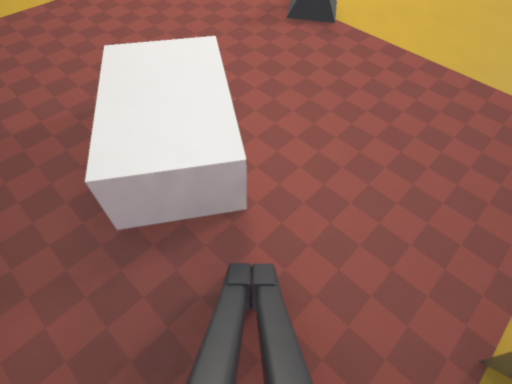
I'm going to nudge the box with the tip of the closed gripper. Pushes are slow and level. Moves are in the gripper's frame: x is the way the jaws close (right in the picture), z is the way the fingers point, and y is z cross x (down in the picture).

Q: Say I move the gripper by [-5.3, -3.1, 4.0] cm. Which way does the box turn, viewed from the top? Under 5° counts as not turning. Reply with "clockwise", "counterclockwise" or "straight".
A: clockwise

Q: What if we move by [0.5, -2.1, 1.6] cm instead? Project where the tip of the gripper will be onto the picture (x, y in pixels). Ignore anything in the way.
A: [261, 223]

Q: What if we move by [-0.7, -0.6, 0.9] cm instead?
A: [237, 255]

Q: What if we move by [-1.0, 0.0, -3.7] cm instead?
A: [223, 326]
